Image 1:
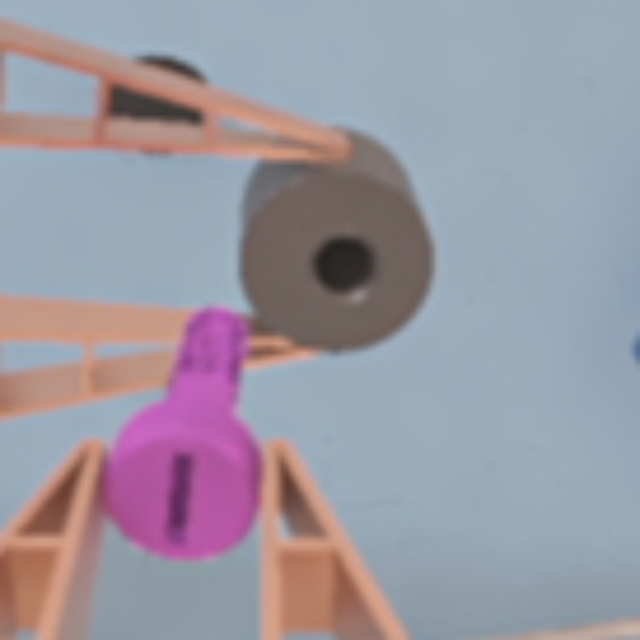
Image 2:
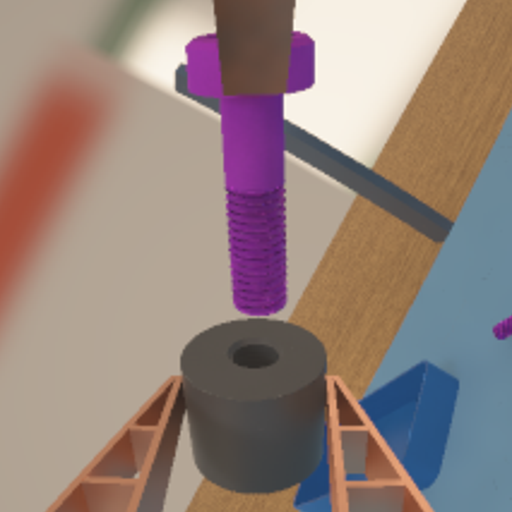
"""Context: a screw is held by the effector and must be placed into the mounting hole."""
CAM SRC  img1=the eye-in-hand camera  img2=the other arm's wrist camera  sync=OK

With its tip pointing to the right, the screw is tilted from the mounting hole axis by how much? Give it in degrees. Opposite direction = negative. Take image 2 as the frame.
1
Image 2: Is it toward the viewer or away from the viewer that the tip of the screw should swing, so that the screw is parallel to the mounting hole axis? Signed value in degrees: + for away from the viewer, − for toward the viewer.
-3
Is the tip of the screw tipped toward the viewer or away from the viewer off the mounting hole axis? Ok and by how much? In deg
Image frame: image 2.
Away, 3 deg
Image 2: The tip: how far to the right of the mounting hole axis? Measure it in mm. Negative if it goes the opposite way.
2
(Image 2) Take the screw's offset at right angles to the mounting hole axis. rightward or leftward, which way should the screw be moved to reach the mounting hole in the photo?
leftward
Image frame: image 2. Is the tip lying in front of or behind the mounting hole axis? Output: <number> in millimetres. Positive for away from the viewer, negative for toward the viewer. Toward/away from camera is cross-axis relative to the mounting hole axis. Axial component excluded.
-25
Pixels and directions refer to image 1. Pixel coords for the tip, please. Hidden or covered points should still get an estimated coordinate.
(215, 333)
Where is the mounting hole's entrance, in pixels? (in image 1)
(344, 268)
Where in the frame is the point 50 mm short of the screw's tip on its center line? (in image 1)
(184, 475)
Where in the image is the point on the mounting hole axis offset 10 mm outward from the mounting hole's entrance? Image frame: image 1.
(347, 287)
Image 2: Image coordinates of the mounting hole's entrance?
(255, 352)
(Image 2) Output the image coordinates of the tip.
(260, 302)
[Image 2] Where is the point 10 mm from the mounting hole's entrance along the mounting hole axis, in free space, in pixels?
(254, 321)
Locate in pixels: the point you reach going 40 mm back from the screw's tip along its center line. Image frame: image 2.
(252, 122)
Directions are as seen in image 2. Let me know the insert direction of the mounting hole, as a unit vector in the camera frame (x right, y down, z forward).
[0.00, 0.82, 0.58]
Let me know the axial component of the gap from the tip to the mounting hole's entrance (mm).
29 mm
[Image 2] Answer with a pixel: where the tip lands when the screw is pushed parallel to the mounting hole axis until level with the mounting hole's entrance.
(264, 408)
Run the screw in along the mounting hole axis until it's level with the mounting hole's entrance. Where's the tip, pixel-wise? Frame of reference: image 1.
(220, 272)
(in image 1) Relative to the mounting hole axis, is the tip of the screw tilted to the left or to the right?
Right
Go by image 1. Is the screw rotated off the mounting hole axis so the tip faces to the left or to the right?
Right
